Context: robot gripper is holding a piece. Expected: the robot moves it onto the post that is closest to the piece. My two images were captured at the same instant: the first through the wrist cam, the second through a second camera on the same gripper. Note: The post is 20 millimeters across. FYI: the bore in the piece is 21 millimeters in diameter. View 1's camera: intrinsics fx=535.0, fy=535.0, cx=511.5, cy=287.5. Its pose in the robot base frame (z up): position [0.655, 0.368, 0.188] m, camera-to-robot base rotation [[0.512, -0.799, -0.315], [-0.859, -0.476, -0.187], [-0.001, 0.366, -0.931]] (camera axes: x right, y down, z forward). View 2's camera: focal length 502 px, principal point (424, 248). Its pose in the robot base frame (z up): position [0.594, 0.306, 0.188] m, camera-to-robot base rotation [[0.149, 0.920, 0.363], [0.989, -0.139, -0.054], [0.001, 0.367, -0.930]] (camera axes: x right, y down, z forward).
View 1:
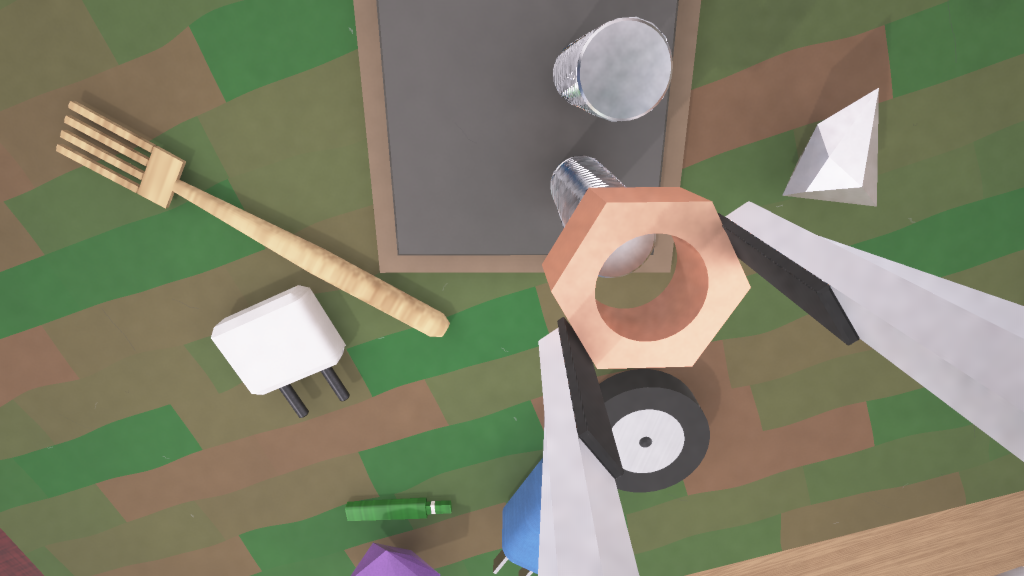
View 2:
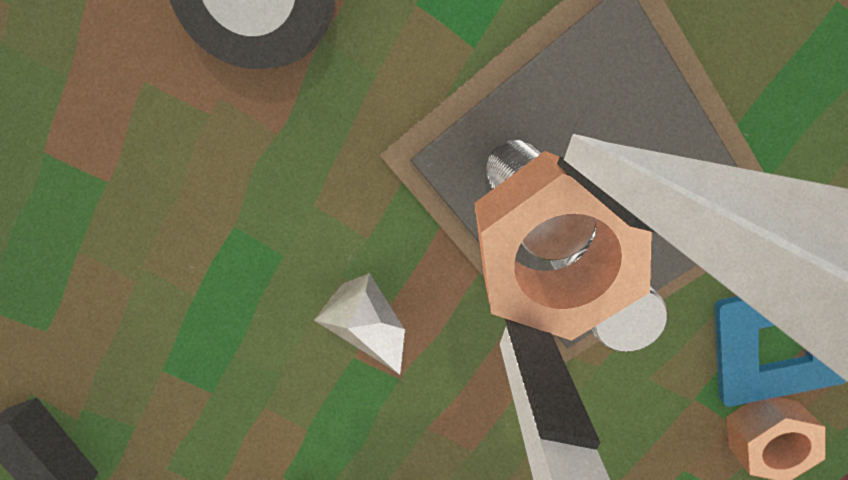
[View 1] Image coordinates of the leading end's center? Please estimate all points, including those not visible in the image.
(628, 262)
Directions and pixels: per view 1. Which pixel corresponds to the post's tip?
(613, 238)
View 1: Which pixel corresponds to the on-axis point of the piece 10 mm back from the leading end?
(641, 277)
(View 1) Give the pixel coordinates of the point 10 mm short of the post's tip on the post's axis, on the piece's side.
(622, 252)
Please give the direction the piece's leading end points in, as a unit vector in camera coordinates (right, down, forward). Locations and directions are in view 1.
[-0.05, -0.33, 0.94]
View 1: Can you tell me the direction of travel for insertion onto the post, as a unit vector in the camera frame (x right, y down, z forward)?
[0.00, -0.37, 0.93]
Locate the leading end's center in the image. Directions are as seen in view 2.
(549, 229)
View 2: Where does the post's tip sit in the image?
(557, 224)
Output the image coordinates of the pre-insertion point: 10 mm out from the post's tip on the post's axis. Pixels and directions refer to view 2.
(568, 239)
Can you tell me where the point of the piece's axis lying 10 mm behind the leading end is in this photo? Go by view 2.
(559, 248)
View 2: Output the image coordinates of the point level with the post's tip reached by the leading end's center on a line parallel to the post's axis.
(542, 220)
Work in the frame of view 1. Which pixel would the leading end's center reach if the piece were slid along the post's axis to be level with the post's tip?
(621, 252)
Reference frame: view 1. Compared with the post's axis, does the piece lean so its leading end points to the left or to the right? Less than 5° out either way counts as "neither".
neither
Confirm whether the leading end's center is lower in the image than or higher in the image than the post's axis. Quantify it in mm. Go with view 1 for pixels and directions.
3 mm lower
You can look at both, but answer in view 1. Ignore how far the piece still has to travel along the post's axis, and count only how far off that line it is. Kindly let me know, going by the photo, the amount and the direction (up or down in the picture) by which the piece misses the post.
Down, 3 mm
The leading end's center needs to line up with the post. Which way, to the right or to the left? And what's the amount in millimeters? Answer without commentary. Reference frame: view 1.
2 mm left
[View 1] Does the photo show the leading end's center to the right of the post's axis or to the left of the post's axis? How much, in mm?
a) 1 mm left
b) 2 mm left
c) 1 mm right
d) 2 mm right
d
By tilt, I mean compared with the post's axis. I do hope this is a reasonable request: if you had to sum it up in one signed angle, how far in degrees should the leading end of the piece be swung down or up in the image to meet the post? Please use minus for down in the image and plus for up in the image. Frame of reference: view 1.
+2.1°
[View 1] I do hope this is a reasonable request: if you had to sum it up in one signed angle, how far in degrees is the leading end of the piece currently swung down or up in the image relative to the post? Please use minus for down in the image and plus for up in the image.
-2.1°
